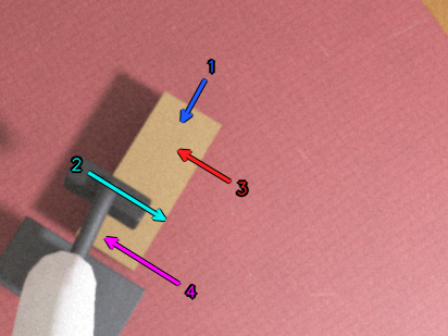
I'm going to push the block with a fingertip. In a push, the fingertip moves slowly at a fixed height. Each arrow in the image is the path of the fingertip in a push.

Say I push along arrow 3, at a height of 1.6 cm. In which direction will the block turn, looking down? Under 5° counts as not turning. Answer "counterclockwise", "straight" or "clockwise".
counterclockwise
